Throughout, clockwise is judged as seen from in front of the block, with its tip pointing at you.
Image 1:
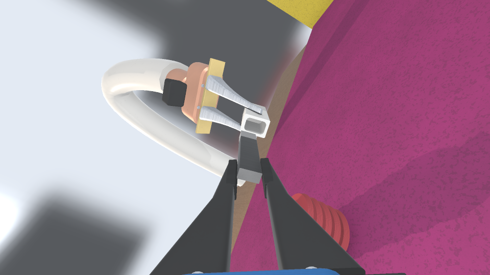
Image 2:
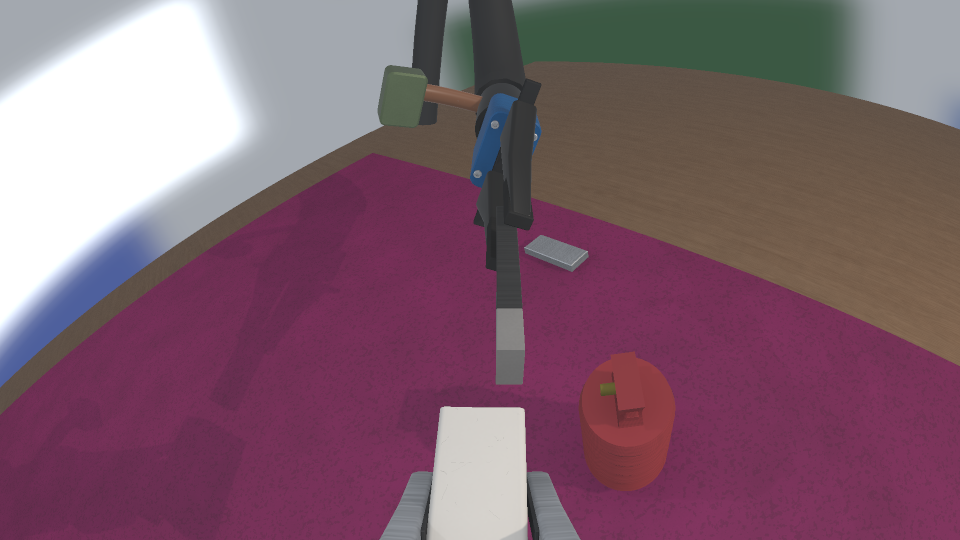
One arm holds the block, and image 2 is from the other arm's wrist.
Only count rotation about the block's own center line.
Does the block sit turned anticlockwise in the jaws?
Yes

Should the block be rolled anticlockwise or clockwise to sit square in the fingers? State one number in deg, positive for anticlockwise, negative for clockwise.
-19

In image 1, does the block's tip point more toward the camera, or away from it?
Away
